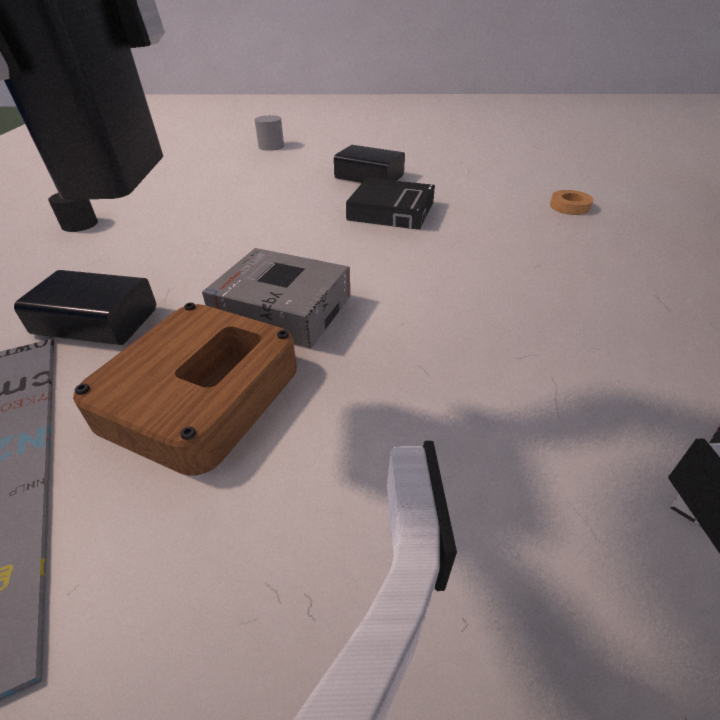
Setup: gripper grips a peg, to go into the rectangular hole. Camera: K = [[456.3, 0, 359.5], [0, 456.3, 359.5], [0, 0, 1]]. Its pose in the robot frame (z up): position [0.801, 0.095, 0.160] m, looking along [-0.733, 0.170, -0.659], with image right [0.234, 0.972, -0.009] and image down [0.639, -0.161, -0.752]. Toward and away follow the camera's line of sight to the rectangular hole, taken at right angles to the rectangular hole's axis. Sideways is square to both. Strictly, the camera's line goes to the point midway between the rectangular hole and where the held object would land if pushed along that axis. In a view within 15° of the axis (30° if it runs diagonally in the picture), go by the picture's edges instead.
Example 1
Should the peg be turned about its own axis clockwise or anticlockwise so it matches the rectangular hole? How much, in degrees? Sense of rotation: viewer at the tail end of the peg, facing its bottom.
Clockwise, 25°

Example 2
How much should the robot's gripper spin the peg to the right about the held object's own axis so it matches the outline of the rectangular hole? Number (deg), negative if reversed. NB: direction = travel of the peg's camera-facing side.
-25

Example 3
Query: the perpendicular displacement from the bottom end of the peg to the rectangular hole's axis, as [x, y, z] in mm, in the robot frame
[1.6, 14.3, 0.0]

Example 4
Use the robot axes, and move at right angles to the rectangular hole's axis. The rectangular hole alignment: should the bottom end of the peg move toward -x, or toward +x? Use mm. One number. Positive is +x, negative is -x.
1.6
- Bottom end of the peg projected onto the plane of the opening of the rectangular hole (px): (181, 358)

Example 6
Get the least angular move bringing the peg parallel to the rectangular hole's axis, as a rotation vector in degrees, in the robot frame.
[-1, -2, 0]
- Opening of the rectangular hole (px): (220, 354)
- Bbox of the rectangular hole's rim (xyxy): [170, 324, 265, 390]
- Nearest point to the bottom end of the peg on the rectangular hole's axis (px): (169, 171)

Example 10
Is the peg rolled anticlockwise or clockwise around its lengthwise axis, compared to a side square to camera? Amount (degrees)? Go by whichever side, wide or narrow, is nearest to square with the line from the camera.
Clockwise, 28°

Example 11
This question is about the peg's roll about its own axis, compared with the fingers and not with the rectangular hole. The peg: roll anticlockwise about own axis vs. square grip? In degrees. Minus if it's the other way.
25
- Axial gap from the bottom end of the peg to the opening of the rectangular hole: 68.2 mm

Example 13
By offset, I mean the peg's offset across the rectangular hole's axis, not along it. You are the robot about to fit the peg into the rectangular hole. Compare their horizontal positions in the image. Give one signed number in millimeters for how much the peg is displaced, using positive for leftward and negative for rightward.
+13.7 mm
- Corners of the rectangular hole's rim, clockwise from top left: (170, 375), (227, 324), (265, 336), (211, 390)
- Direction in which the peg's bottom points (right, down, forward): [0.03, 0.73, 0.68]
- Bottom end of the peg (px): (116, 174)
